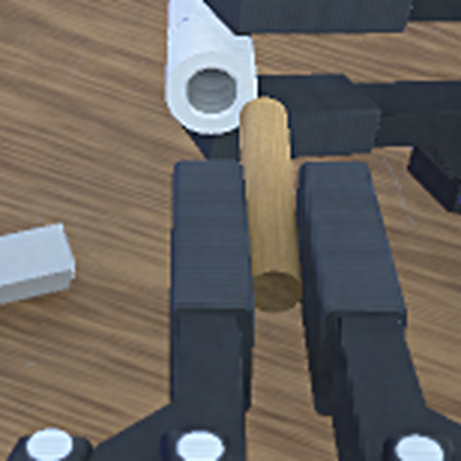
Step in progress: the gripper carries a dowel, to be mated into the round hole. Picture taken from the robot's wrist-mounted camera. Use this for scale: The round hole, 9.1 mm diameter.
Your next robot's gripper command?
Tilt the dowel's back end 8° closer to the camera, pivoting on its leading end. Shift the dowel 0.84 cm left. Then push it straight in.
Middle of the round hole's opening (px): (211, 93)
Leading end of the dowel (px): (263, 117)
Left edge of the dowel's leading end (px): (239, 118)
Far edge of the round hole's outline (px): (213, 116)
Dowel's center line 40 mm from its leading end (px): (273, 283)
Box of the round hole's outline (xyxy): [186, 70, 237, 116]
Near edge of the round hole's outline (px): (209, 70)
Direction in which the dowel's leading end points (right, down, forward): [0.04, -0.59, 0.81]
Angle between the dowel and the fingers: 8°
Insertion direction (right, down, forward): [0.03, -0.47, 0.88]
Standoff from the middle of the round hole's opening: 1.06 cm
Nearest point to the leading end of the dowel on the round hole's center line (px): (212, 121)
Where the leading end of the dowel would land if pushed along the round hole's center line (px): (259, 89)
